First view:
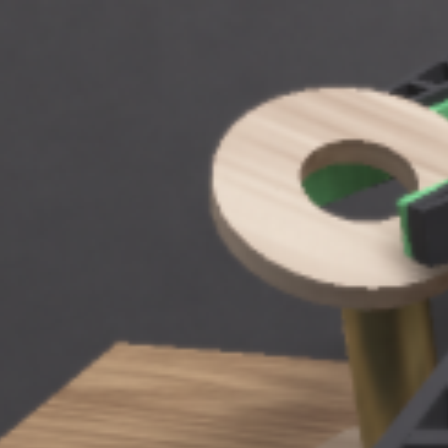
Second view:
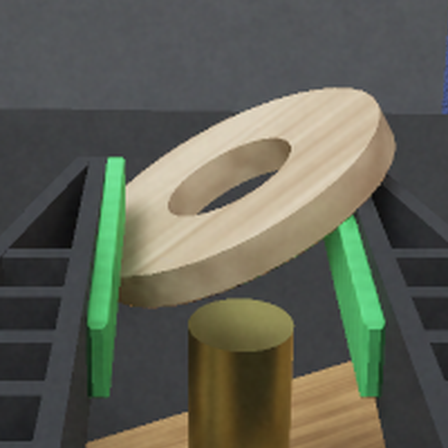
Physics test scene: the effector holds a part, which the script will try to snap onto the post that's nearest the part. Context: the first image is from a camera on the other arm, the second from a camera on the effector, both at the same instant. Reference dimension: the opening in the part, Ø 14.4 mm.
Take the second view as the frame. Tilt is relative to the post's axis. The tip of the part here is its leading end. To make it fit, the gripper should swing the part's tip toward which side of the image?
Left

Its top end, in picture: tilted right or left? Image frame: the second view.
left

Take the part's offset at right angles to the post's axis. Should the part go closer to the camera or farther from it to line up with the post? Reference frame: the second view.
Closer
